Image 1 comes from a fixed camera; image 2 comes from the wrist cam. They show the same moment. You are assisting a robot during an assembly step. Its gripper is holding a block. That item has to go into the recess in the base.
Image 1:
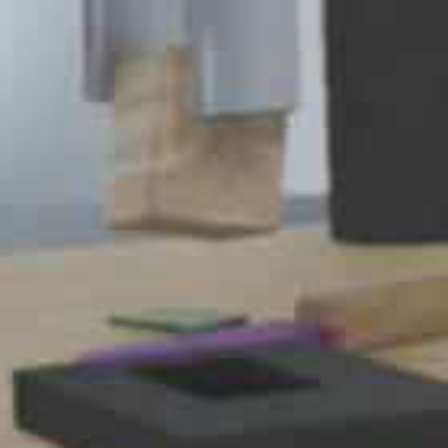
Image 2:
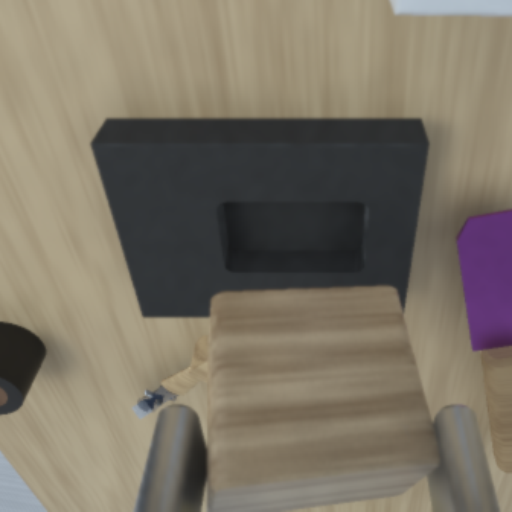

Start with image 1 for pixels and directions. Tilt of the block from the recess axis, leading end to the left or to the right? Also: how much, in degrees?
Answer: 7.0° left

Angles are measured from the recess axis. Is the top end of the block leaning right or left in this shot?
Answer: Right.

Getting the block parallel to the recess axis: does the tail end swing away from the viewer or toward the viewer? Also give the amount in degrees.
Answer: 12.2° toward

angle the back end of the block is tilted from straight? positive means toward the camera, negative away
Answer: -12.2°

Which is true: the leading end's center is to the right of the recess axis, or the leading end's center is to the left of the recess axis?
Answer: Left

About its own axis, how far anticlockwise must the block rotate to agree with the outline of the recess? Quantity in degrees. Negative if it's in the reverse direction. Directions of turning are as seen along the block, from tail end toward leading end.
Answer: 9.7

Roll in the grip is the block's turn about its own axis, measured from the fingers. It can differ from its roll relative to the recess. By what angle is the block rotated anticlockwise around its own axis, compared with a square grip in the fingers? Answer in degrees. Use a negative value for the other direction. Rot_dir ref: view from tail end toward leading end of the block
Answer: -10.5
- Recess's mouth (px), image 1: (224, 377)
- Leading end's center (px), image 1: (187, 231)
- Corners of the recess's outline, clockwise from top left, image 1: (119, 369), (240, 355), (335, 386), (206, 401)
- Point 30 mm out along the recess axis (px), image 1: (219, 234)
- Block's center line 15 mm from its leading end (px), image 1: (193, 159)
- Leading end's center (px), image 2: (299, 316)
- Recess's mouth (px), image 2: (293, 239)
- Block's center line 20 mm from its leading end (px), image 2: (310, 407)
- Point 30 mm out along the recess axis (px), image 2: (288, 328)
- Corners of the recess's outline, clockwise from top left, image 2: (214, 202), (369, 202), (364, 273), (225, 273)
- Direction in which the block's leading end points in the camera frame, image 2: [-0.14, -0.71, 0.69]
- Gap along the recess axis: 31 mm
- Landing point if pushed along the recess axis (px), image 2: (302, 224)
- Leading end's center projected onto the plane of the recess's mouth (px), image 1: (193, 378)
